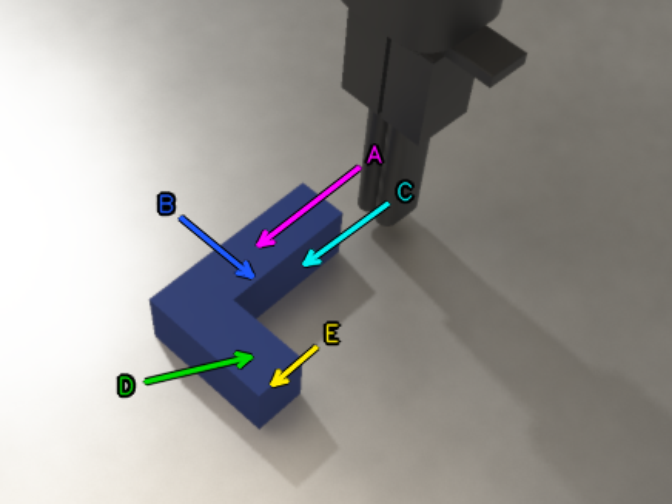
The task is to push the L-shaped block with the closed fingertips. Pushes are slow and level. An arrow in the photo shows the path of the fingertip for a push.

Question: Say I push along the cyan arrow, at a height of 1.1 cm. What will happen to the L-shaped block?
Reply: It slides along with almost no turn.
